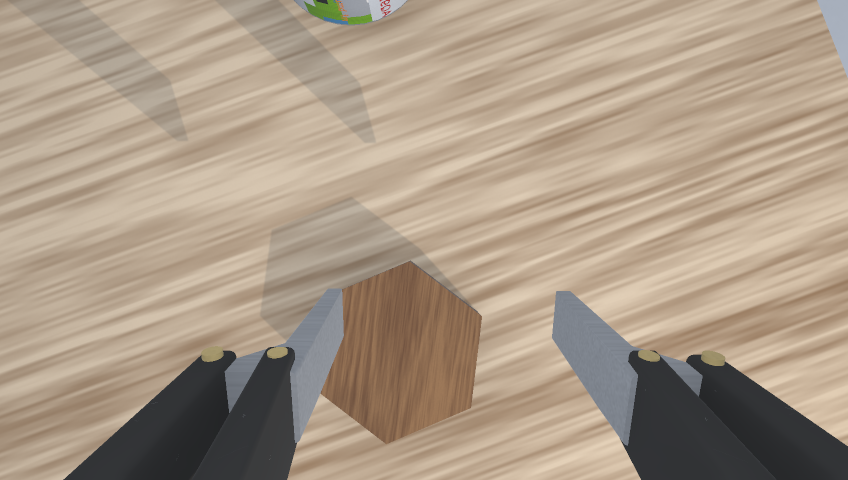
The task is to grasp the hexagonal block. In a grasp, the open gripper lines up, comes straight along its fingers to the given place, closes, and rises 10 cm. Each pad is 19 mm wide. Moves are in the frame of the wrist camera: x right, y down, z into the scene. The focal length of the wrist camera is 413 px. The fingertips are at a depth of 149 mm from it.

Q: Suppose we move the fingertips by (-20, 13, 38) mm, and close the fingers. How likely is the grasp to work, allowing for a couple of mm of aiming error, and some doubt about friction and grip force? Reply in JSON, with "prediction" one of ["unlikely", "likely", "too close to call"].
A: {"prediction": "likely"}

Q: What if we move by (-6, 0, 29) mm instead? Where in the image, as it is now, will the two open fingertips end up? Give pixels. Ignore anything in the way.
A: (343, 301) and (519, 302)

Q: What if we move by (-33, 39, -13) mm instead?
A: (235, 439) and (467, 440)
